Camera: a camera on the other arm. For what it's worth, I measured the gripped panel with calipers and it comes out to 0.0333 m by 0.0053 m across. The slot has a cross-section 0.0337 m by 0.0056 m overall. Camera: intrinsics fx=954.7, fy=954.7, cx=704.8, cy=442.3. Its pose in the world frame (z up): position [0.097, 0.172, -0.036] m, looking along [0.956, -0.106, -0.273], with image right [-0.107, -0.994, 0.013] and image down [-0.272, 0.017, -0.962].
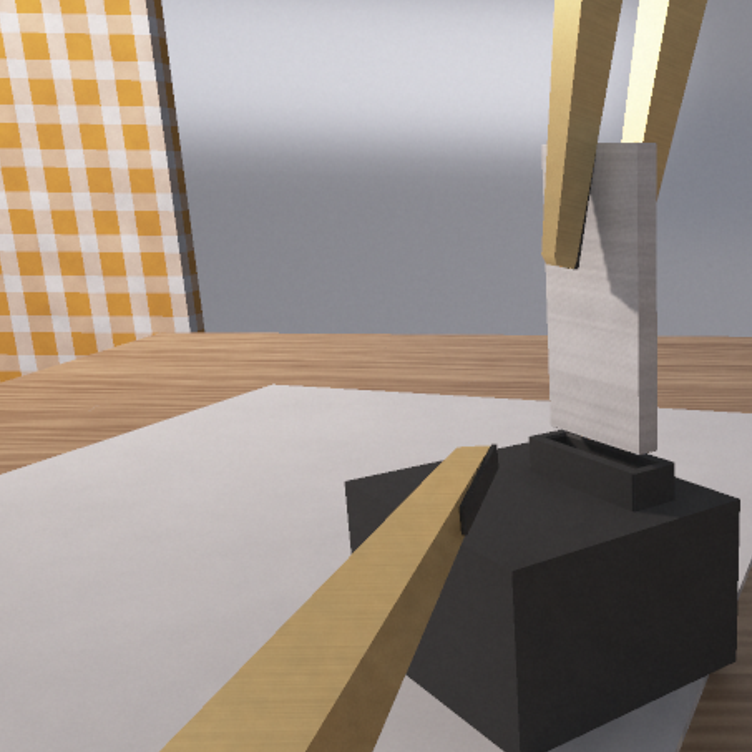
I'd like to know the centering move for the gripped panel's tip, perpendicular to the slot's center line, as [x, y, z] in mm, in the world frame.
[0.4, 0.7, 0.0]
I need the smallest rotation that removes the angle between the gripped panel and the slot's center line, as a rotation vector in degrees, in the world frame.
[0, 0, 0]
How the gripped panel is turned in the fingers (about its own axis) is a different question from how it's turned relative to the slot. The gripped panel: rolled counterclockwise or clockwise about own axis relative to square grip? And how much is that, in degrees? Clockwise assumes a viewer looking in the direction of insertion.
0°
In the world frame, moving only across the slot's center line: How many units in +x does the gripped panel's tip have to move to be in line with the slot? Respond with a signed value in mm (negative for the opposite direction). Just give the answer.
0
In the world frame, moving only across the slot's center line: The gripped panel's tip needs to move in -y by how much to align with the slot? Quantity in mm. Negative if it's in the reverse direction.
-1
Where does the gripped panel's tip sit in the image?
x=601, y=438
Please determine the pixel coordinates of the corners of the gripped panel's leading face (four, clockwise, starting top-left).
x=550, y=426, x=568, y=422, x=657, y=451, x=639, y=455
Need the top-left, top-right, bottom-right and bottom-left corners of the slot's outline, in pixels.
x=547, y=437, x=565, y=433, x=655, y=462, x=635, y=467
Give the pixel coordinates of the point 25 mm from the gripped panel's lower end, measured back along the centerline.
x=599, y=331
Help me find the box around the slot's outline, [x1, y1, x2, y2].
[547, 433, 655, 467]
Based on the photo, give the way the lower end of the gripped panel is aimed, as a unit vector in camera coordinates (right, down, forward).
[-0.01, 0.96, 0.27]
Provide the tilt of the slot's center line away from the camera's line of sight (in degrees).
74°
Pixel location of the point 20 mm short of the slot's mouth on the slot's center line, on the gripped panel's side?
x=597, y=365
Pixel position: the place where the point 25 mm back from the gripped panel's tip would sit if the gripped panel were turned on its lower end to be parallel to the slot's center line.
x=599, y=331
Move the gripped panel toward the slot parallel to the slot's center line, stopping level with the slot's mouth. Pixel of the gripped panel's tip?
x=601, y=449
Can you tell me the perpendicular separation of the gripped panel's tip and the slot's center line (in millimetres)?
1 mm
